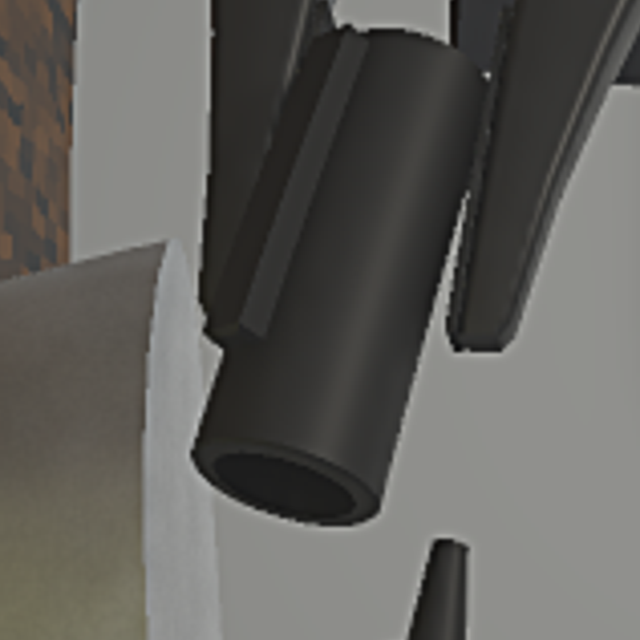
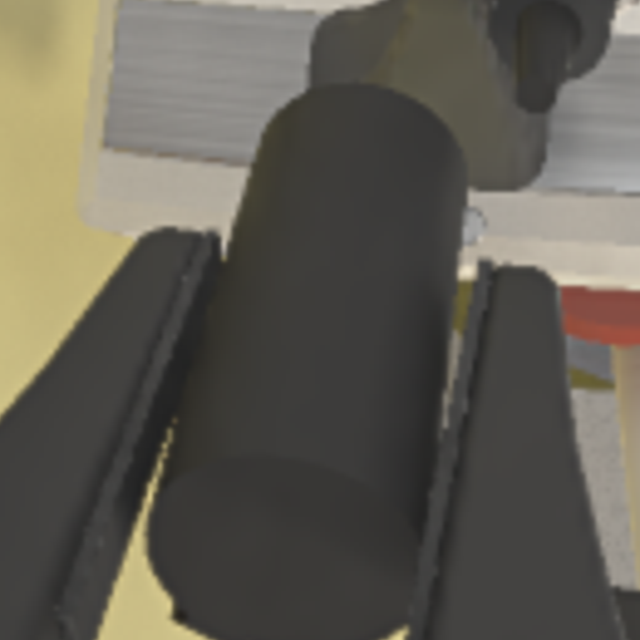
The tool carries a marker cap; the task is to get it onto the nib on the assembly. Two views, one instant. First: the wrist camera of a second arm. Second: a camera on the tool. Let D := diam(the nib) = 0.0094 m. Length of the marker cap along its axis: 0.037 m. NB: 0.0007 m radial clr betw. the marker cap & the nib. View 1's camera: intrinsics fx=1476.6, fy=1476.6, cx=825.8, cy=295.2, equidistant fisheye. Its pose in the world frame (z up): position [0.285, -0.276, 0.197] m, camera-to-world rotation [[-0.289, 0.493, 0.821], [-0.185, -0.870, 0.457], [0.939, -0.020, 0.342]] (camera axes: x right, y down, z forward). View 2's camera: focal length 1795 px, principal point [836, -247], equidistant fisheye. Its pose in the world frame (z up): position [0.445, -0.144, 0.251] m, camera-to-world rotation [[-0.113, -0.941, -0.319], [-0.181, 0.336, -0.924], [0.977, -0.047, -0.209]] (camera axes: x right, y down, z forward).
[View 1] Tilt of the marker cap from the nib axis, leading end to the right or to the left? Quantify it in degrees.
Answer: Left, 4°

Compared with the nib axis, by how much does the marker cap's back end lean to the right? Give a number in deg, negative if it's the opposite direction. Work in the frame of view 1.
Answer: 4

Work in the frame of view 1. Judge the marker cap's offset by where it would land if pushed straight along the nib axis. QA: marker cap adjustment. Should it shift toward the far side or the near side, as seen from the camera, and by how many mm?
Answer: Far side, 3.7 mm

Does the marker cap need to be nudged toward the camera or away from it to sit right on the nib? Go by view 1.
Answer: Away from it
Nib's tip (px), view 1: [450, 546]
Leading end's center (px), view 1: [283, 486]
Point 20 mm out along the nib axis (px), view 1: [486, 315]
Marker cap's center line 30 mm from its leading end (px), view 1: [387, 151]
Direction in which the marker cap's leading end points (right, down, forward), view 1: [-0.11, 0.85, -0.52]
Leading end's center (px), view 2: [361, 173]
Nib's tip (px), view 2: [534, 95]
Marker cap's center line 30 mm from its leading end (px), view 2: [302, 471]
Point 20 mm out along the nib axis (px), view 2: [496, 271]
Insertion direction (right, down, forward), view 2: [-0.04, -0.32, 0.95]
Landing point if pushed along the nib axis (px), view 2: [363, 168]
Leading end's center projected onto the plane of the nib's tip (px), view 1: [282, 495]
